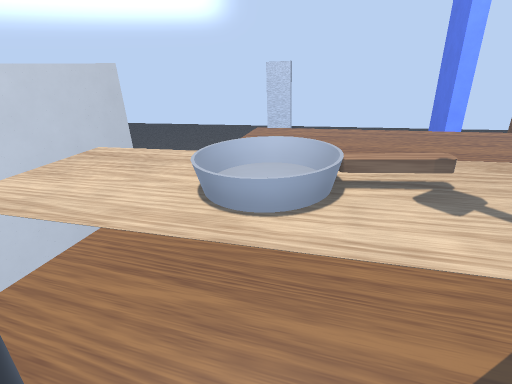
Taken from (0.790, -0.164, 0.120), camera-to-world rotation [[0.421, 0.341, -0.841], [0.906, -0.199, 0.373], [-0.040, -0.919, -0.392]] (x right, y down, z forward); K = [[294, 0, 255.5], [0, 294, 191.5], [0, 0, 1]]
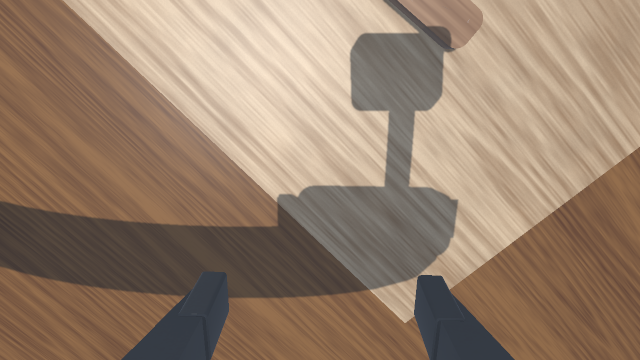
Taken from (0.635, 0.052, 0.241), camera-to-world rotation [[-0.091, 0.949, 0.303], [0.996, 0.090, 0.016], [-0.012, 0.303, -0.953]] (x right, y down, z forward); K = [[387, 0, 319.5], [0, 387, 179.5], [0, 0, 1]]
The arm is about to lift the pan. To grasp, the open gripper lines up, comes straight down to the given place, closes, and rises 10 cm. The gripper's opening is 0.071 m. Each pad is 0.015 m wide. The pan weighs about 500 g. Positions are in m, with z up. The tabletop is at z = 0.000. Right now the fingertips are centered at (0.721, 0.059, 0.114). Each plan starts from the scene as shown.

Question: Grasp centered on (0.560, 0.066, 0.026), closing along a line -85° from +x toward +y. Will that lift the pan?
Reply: No

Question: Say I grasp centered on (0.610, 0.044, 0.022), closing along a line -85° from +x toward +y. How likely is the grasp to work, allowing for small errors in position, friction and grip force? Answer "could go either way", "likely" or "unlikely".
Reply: unlikely
